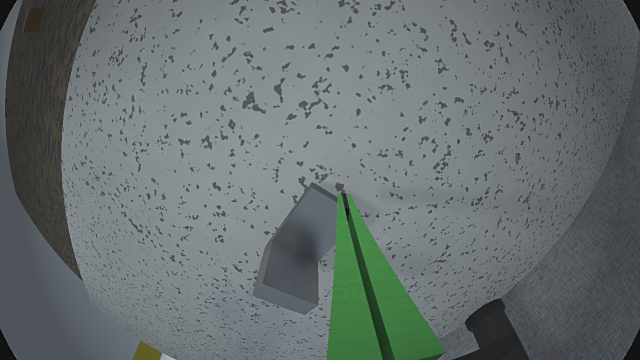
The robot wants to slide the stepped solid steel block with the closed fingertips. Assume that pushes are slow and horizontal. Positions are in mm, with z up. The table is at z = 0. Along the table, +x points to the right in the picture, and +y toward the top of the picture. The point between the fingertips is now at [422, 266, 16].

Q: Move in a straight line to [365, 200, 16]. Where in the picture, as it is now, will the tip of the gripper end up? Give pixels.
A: [273, 263]

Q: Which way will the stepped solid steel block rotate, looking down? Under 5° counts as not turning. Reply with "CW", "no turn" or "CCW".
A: CCW
